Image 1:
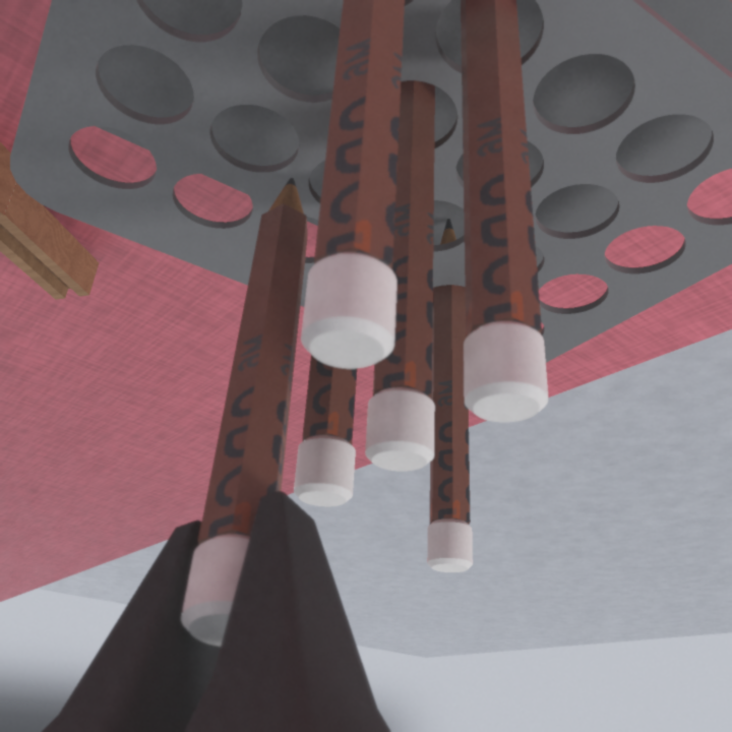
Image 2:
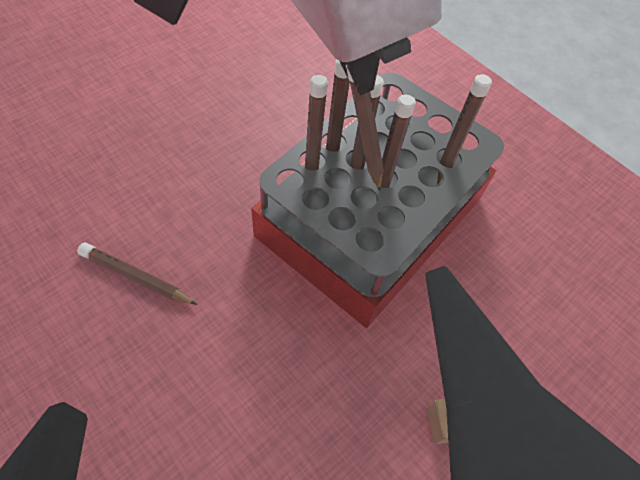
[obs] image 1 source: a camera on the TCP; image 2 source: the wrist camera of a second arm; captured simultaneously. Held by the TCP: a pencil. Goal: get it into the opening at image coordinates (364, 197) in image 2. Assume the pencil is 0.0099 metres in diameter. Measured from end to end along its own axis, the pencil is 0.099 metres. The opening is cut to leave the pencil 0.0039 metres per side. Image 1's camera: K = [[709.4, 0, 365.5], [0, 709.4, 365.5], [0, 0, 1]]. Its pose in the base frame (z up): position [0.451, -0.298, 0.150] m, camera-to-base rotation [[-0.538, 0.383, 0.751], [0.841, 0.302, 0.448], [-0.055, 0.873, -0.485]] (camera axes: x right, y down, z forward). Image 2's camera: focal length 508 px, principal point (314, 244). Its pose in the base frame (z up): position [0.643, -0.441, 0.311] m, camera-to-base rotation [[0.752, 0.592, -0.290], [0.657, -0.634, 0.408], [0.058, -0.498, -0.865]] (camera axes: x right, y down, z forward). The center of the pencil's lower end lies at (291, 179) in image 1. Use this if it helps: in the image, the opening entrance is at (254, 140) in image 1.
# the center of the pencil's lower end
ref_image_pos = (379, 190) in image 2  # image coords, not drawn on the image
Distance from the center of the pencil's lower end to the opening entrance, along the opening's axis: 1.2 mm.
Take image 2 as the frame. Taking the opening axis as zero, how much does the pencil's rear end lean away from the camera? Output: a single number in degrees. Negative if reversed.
1
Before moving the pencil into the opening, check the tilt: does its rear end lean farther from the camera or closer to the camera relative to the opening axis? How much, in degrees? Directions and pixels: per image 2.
Farther, 1°
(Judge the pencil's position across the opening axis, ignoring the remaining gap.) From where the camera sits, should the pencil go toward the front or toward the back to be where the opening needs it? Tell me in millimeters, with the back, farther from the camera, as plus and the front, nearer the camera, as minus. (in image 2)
-7.7 mm
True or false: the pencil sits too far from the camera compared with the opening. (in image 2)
True
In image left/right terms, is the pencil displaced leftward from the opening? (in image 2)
No
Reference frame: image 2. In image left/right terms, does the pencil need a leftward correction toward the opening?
Yes
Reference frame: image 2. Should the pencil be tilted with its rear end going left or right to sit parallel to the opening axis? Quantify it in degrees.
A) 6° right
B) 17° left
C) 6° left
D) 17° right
D
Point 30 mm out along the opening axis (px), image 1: (233, 260)
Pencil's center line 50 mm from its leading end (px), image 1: (268, 338)
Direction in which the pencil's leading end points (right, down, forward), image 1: [0.00, -0.70, 0.72]
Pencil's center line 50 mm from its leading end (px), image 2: (368, 133)
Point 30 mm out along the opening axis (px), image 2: (371, 168)
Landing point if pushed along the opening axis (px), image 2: (379, 191)
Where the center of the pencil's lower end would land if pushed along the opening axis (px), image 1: (292, 175)
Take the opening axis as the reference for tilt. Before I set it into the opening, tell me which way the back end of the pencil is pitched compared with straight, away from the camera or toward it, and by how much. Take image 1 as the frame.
Toward the camera by 17°
